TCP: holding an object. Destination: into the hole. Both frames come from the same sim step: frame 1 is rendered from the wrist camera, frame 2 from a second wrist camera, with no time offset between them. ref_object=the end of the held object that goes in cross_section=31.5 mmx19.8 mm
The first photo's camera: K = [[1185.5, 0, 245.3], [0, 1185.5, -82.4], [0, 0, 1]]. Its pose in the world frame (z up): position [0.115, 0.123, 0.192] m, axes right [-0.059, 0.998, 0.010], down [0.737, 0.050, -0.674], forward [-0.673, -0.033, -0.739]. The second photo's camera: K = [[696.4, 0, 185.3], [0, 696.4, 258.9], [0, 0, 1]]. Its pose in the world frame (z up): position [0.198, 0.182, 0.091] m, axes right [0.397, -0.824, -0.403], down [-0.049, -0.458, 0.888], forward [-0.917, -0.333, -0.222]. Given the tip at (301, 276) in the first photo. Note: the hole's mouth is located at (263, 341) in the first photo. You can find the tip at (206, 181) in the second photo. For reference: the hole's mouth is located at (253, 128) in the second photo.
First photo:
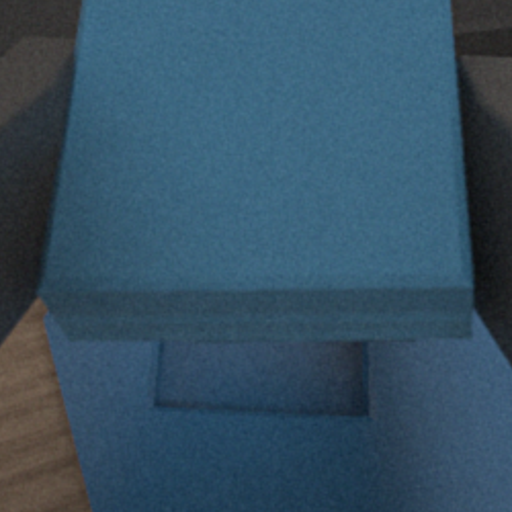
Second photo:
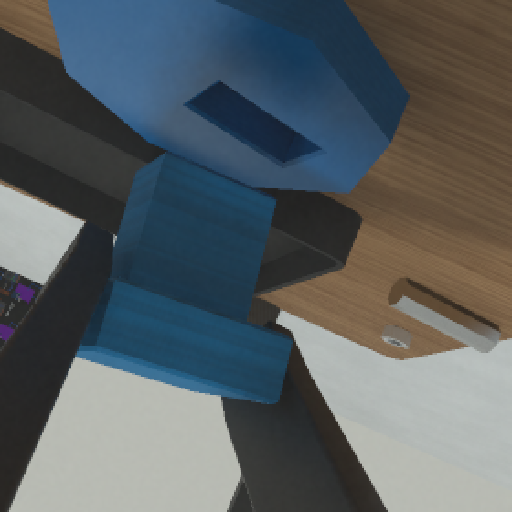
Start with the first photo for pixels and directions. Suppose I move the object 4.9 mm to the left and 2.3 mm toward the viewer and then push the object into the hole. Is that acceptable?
No. Tilt the object's tail end 8.0° to the right and 3.6° away from the viewer, pivoting on its tip. Then make that move, and push it straight in.
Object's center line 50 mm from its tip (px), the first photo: (256, 96)
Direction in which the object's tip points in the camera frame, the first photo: [0.14, 0.63, 0.76]
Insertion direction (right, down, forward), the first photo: [-0.01, 0.67, 0.74]
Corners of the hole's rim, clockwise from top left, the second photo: (187, 105), (220, 83), (323, 151), (281, 165)
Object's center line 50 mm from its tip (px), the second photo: (153, 372)
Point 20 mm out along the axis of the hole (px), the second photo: (223, 194)
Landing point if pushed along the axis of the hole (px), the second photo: (234, 119)
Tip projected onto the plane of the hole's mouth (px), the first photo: (296, 330)
